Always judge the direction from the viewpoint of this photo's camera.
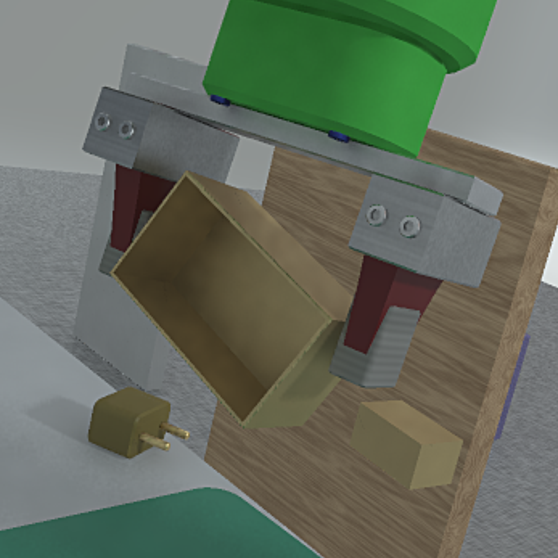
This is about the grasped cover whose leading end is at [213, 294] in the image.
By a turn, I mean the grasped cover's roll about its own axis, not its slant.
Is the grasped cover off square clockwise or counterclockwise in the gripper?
Clockwise

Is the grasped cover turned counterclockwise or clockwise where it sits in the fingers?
Clockwise
